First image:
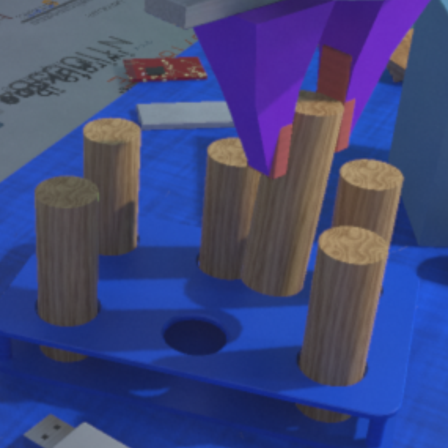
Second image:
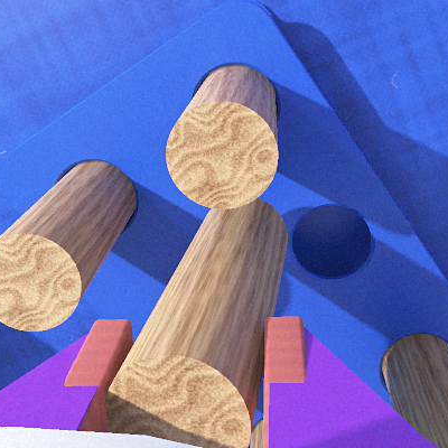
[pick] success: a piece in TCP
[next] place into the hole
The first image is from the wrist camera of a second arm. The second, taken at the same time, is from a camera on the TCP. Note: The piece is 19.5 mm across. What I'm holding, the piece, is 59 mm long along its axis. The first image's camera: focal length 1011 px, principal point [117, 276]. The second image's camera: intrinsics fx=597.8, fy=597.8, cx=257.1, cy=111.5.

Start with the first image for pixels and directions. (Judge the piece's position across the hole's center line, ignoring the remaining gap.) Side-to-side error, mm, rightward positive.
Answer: 21.8 mm
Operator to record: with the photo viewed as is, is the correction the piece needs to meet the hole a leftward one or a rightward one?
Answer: Leftward
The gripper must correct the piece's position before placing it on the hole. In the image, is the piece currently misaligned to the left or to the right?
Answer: To the right
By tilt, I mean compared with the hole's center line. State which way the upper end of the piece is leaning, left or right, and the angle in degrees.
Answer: Right, 4.3 degrees
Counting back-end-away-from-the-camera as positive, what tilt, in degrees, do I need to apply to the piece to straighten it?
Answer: -4.6 degrees
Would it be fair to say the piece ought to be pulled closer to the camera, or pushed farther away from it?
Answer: pulled
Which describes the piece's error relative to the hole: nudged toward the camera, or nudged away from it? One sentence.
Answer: It's nudged away from the camera.
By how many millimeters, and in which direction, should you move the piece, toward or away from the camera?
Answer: 9.0 mm toward the camera
